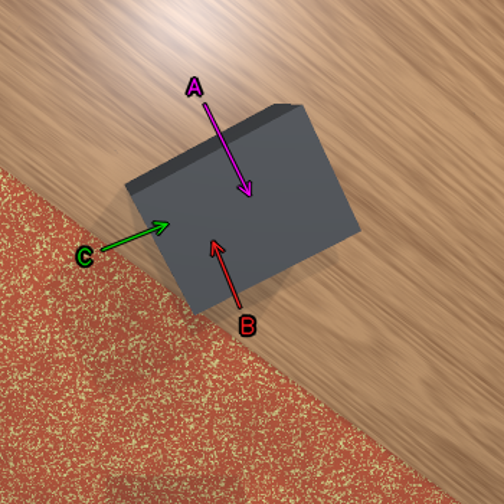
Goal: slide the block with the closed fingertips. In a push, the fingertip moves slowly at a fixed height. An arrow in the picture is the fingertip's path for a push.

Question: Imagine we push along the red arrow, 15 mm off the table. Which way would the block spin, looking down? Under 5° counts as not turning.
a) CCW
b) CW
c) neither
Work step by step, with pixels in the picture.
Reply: The push goes from (239, 307) to (213, 242).
In the picture, it goes mostly up.
The center of mass is at (235, 206).
The push's line passes left of the center of mass.
Pushing up, left of the center of mass, turns it clockwise.
Answer: b
